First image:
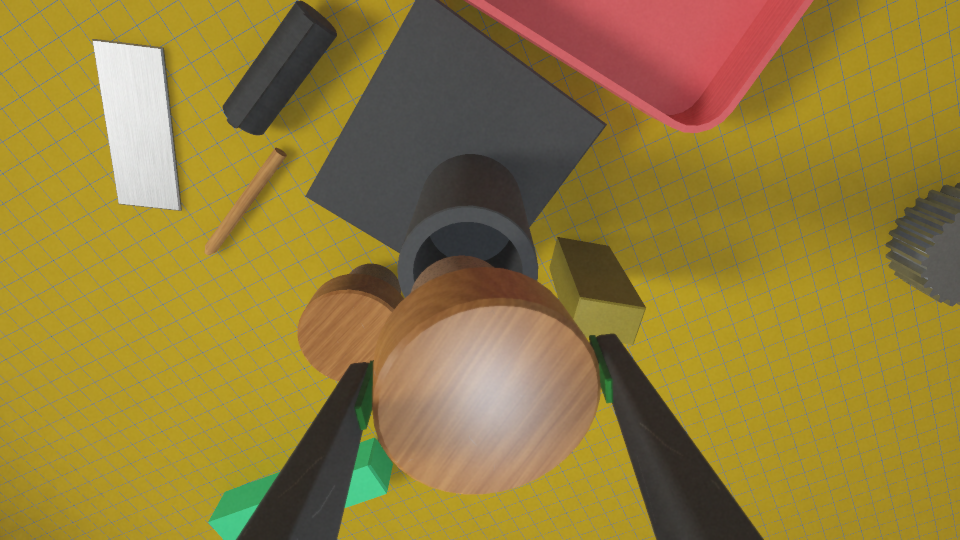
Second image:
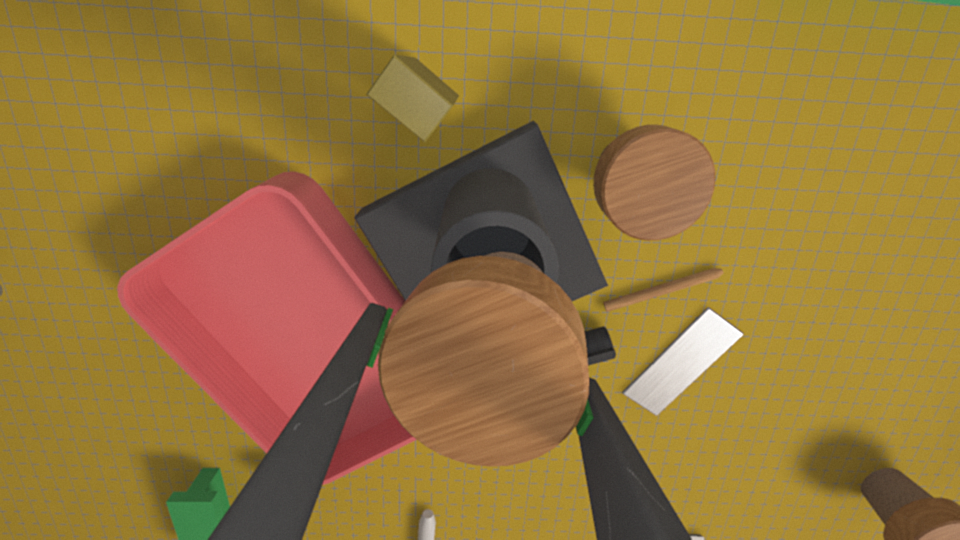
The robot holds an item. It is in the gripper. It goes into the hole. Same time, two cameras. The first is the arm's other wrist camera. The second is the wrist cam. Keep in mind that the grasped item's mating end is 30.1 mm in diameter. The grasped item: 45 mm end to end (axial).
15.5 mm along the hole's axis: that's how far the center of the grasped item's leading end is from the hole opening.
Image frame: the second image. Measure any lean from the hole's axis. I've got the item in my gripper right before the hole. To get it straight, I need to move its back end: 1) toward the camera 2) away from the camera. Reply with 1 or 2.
2
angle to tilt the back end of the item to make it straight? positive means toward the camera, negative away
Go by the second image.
-3.7°
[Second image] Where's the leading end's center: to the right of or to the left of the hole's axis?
right
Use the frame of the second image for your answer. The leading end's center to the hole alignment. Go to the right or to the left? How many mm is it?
2.1 mm left
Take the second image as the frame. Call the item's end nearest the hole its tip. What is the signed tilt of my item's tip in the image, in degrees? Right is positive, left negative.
8.9°
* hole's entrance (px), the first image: [467, 273]
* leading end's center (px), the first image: [459, 302]
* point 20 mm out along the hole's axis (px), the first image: [466, 307]
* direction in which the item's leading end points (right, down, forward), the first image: [-0.16, -0.37, 0.92]
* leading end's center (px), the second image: [504, 295]
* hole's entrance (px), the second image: [494, 273]
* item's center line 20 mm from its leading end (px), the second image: [495, 326]
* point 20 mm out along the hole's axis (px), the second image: [497, 302]
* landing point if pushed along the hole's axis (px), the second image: [501, 273]
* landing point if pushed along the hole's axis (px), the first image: [461, 276]
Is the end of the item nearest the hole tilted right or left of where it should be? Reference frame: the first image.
left
